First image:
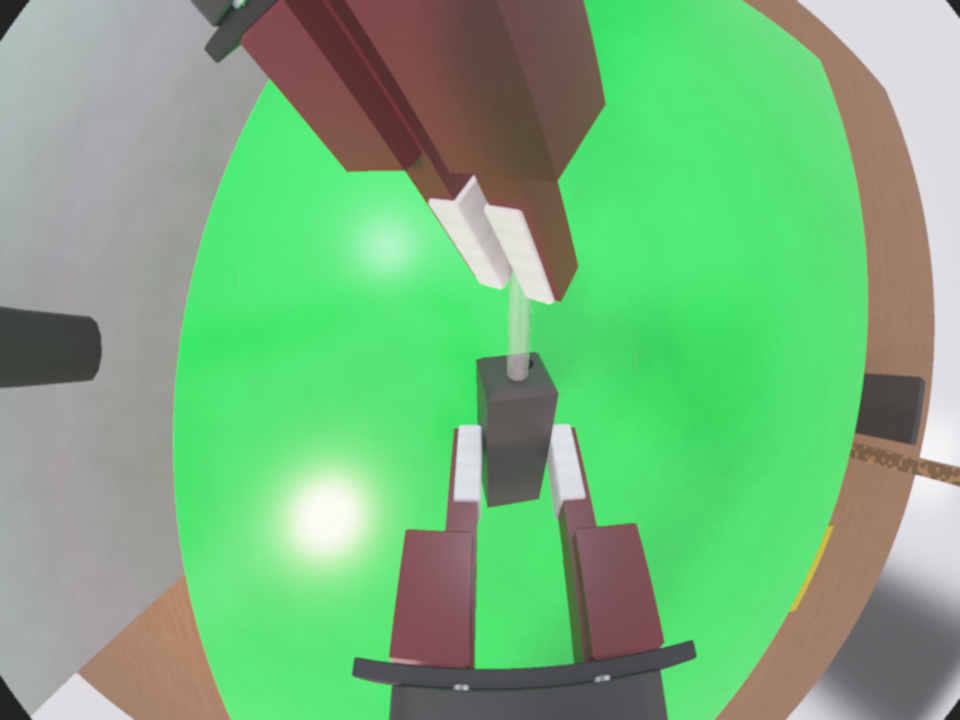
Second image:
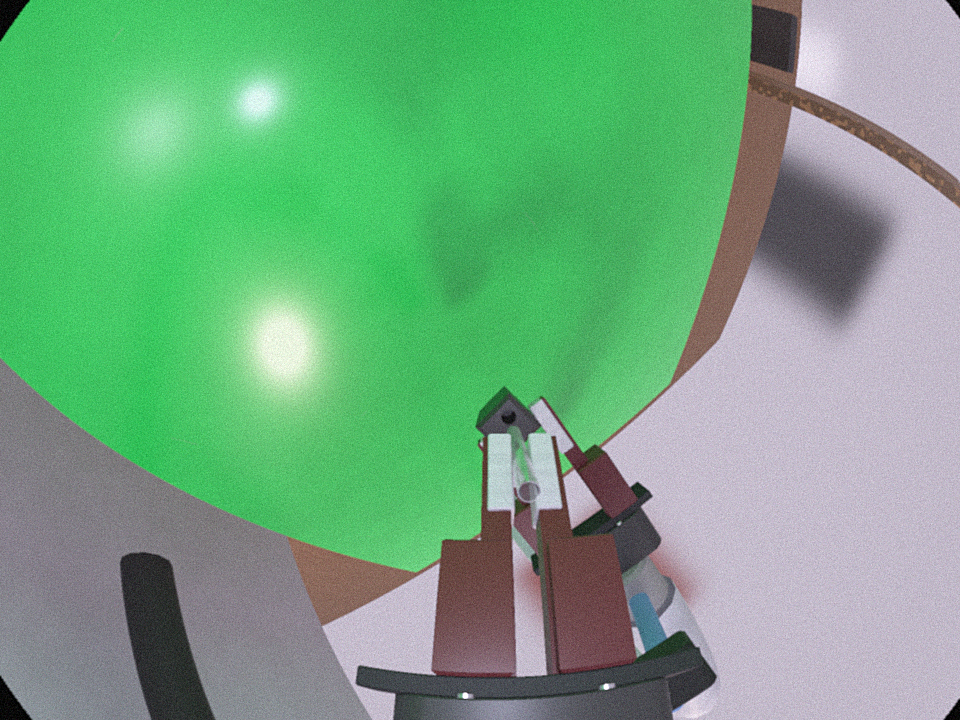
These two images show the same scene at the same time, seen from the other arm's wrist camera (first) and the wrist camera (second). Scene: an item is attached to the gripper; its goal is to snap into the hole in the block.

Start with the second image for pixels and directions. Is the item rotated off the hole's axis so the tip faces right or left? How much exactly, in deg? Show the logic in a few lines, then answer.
Tip at (513, 432)
50 mm back along its center line: (521, 462)
If it were straight, that would be at (521, 457)
The difference has a component of 0.1 px left
At about 2.75 px/mm, that's 0.1 / 2.75 = 0.0 mm
Its back end leans asin(0.0 / 50) = 0° that way
Answer: 0°

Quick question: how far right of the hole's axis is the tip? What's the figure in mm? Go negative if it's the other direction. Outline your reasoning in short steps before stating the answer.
Tip at (513, 432), hole at (508, 416)
Gap along the axis ≈ 1.2 mm
Pushed straight in, it lands at (513, 432)
Its miss has a component of 4.8 px right
Scale that way ≈ 2.0 px/mm
Offset = 4.8 / 2.0 = 2.4 mm
Answer: 2.4

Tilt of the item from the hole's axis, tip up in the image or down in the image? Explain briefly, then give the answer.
Tip at (513, 432)
50 mm back along its center line: (521, 462)
If it were straight, that would be at (521, 457)
The difference has a component of 4.9 px down in the image
At about 2.63 px/mm, that's 4.9 / 2.63 = 1.9 mm
Its back end leans asin(1.9 / 50) = 2° that way, so its tip points up in the image
Answer: up

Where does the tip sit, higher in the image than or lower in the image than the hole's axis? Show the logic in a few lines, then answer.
Tip at (513, 432), hole at (508, 416)
Gap along the axis ≈ 1.2 mm
Pushed straight in, it lands at (513, 432)
Its miss has a component of 15.1 px down in the image
Scale that way ≈ 1.97 px/mm
Offset = 15.1 / 1.97 = 7.7 mm
Answer: lower

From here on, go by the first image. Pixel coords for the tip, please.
(517, 373)

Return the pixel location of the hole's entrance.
(523, 363)

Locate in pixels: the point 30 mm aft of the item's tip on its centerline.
(520, 294)

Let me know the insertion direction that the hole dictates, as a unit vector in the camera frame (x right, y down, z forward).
[0.00, 0.81, 0.59]

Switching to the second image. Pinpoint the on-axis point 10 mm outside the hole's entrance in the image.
(509, 420)

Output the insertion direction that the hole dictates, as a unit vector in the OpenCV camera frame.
[0.01, 0.02, 1.00]

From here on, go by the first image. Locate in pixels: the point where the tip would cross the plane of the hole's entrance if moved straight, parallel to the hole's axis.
(517, 376)

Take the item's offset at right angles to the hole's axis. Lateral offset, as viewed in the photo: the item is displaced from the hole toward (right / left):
Left
